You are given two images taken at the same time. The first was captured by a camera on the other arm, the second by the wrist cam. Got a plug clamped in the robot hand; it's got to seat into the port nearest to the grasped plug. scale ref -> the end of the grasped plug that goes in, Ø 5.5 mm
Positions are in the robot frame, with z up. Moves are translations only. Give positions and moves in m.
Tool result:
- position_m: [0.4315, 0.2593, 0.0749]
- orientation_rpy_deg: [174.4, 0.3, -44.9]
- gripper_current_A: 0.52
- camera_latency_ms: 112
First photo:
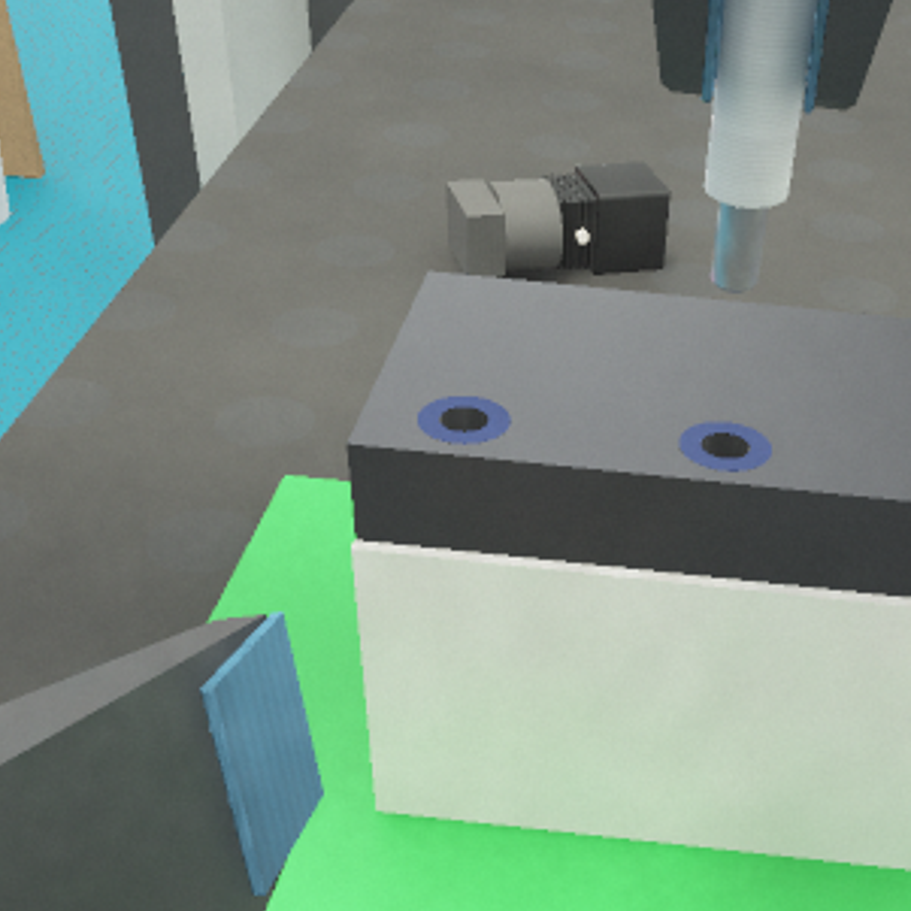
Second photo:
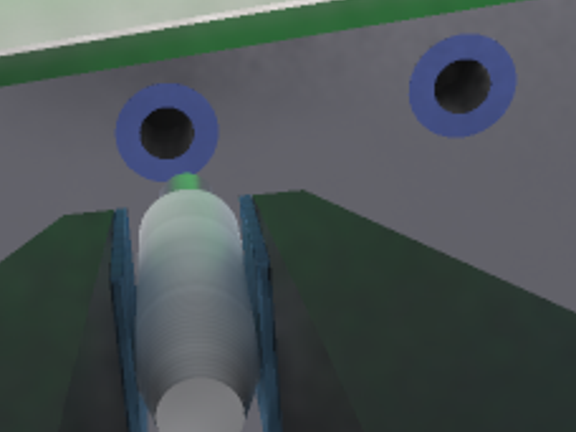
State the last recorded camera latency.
112 ms

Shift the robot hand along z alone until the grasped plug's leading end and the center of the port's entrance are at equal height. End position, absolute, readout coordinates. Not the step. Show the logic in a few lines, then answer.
Now at [0.4315, 0.2593, 0.0749]
Move by [0.0000, 0.0000, -0.0208]
x: 0.4315 + 0.0000 = 0.4315
y: 0.2593 + 0.0000 = 0.2593
z: 0.0749 - 0.0208 = 0.0541
Answer: [0.4315, 0.2593, 0.0541]
